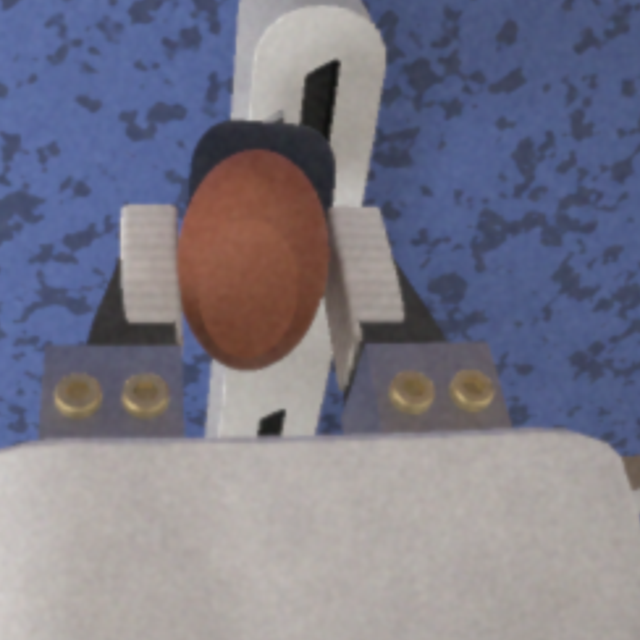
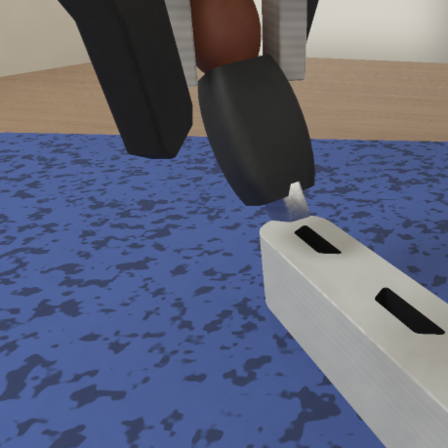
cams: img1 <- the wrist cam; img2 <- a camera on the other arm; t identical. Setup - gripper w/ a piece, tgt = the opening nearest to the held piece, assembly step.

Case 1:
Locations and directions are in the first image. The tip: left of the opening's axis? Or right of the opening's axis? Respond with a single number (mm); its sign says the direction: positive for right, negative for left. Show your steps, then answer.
Tip at (266, 168), opening at (317, 115)
Gap along the axis ≈ 12.4 mm
Pushed straight in, it lands at (259, 137)
Its miss has a component of 61.7 px left
Scale that way ≈ 4.78 px/mm
Offset = 61.7 / 4.78 = 12.9 mm
So: -12.9

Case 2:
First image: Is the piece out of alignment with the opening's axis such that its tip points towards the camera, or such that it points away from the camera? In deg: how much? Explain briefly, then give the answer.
Tip at (266, 168)
50 mm back along its center line: (254, 250)
If it were straight, that would be at (303, 344)
The difference has a component of 89.3 px towards the camera
At about 5.03 px/mm, that's 89.3 / 5.03 = 17.8 mm
Its tail end leans asin(17.8 / 50) = 21° that way, so its tip points away from the camera
So: Away, 21 degrees

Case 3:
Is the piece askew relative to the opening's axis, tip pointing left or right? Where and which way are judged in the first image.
Right

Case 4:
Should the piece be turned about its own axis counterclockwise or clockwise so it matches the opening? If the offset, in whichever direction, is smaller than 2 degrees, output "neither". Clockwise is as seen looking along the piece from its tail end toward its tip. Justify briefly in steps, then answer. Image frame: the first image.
Across its tip, its midline runs from (252, 167) to (279, 170)
Matched to the opening, that would run from (252, 167) to (279, 170)
So it's rolled about 0°
So: neither

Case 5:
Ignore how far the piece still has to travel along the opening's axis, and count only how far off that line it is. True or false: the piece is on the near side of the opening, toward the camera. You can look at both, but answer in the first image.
False

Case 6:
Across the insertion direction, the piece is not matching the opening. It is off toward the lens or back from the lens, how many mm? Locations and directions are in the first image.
Back from the lens, 1.3 mm.
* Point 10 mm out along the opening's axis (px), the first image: (325, 140)
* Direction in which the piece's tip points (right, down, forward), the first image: [0.17, -0.36, 0.92]
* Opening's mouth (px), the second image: (314, 240)
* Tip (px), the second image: (287, 218)
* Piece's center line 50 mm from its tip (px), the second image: (224, 45)
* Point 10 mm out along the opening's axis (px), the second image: (313, 212)
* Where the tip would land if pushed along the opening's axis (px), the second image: (289, 254)
